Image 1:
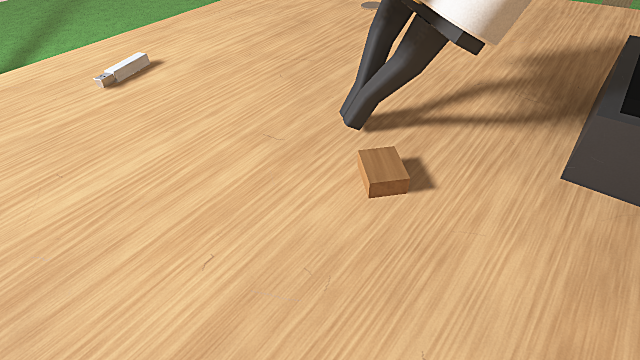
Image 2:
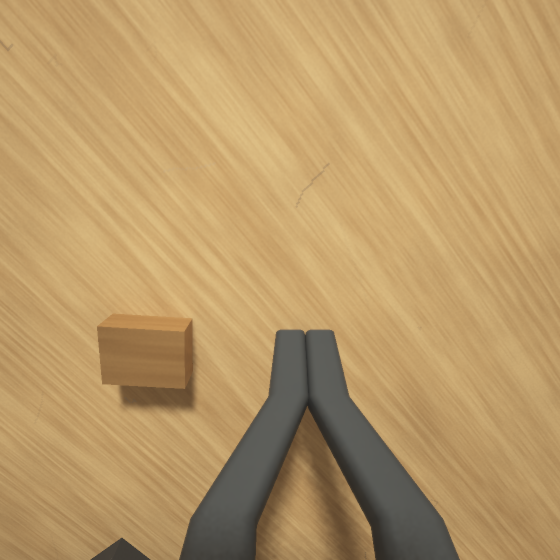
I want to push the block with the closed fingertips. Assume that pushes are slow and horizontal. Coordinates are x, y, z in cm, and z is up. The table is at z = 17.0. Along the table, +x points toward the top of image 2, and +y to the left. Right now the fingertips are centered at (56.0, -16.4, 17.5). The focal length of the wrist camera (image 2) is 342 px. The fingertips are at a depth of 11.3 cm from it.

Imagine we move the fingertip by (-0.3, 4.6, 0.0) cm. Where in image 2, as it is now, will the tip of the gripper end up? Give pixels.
(166, 349)

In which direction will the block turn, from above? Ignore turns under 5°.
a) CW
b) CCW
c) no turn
c

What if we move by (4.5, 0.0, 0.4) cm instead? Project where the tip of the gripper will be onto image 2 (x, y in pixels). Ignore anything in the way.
(308, 202)

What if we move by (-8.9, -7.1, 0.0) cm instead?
(474, 539)

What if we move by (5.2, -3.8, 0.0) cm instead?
(439, 176)
